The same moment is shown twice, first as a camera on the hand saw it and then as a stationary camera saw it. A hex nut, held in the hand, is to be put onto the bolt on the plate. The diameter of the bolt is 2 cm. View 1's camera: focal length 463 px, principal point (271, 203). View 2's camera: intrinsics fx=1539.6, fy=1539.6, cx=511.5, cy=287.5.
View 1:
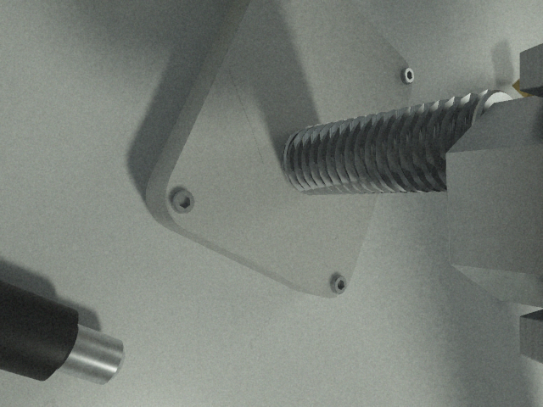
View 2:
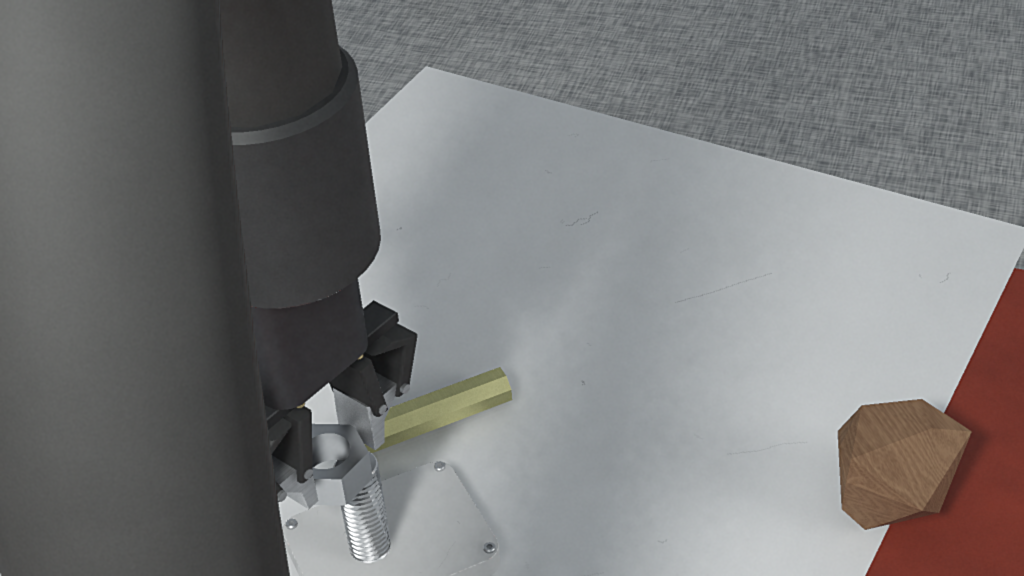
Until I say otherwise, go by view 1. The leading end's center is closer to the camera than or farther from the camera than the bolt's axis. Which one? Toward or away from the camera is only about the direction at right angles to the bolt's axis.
Closer

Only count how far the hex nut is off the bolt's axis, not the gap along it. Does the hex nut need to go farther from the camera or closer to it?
Farther from the camera, by 4.1 mm.

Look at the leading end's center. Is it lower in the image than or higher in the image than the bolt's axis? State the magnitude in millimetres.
Lower, 11.8 mm

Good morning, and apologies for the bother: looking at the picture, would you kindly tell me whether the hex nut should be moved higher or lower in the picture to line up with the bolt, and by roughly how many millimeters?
Higher, by 11.8 mm

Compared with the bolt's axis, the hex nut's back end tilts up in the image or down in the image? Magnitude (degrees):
0°
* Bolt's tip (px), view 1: (503, 139)
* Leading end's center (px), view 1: (495, 202)
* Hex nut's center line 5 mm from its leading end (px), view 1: (523, 202)
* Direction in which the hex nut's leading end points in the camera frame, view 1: [-0.60, 0.00, 0.80]
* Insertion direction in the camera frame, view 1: [-0.60, 0.00, 0.80]
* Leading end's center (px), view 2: (331, 477)
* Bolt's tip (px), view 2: (355, 464)
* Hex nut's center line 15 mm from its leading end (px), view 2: (326, 454)
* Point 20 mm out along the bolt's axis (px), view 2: (349, 433)
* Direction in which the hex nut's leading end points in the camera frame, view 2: [0.05, 0.75, 0.65]
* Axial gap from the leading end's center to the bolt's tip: 0.2 mm
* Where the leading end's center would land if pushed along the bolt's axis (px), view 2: (331, 477)
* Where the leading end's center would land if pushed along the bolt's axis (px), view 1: (494, 202)
